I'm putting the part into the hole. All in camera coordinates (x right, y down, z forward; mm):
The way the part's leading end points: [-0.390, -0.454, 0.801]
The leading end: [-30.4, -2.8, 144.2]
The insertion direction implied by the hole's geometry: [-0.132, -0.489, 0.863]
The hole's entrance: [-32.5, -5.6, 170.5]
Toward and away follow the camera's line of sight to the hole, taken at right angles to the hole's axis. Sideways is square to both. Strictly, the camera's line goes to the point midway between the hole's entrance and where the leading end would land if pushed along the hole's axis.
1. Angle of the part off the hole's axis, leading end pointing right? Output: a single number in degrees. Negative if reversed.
-15
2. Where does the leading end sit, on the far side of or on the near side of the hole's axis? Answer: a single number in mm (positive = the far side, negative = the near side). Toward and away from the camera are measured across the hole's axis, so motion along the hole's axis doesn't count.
-10
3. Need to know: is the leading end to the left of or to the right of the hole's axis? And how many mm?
3 mm left
